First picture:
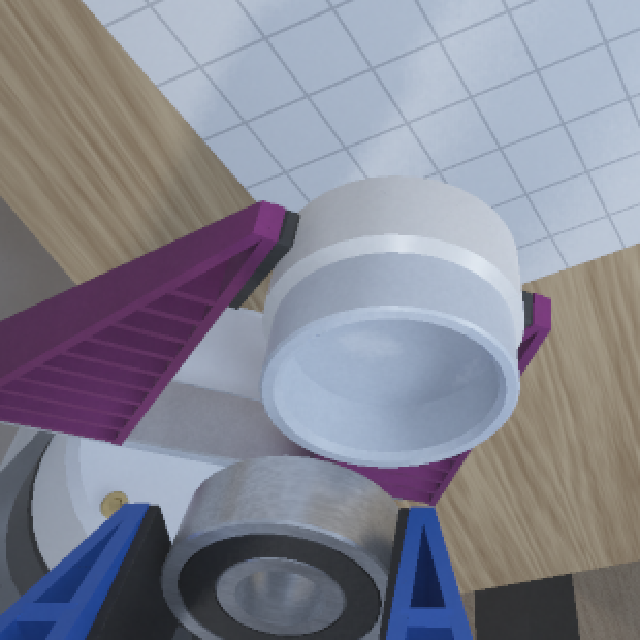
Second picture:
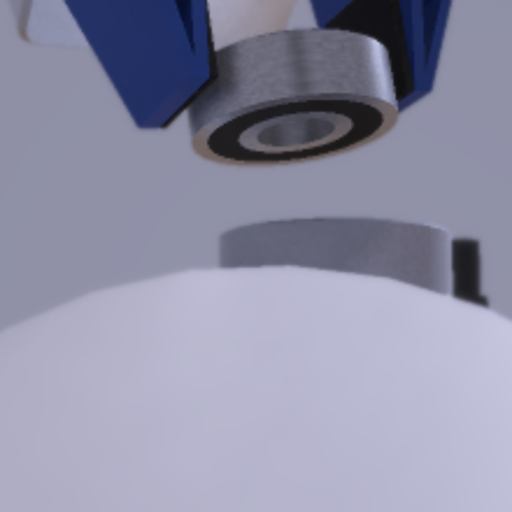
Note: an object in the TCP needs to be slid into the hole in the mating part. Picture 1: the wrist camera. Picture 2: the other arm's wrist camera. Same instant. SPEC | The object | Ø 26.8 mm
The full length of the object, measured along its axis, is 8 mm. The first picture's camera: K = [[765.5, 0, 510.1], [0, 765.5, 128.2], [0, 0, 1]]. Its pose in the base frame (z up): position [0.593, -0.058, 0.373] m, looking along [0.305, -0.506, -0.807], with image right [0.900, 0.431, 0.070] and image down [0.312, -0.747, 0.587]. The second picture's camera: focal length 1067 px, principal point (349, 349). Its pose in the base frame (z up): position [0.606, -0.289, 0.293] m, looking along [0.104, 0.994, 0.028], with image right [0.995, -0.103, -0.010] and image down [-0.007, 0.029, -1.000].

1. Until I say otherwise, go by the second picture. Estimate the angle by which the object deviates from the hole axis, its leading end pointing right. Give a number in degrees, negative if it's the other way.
8
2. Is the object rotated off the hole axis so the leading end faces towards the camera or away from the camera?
Towards
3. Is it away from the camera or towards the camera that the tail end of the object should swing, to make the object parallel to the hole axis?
Towards
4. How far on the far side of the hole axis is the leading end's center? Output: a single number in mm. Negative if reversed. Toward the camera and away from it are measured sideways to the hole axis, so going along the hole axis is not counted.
-14.3
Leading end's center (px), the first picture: (298, 531)
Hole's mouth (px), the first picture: (391, 396)
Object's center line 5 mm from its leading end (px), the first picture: (287, 571)
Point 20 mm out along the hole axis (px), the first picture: (381, 558)
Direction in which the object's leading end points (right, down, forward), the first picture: [0.01, -0.46, 0.89]
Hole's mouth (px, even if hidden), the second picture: (335, 236)
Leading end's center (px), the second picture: (295, 133)
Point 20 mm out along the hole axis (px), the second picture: (333, 96)
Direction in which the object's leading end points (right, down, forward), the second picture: [0.16, 0.98, -0.11]
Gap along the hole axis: 11.2 mm
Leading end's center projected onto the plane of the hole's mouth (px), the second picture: (296, 220)
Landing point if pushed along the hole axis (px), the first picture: (311, 446)
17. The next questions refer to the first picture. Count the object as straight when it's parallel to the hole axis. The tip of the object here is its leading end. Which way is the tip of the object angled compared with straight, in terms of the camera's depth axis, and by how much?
Away from the camera, 7°
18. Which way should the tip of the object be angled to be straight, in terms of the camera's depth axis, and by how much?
Toward the camera, 7°
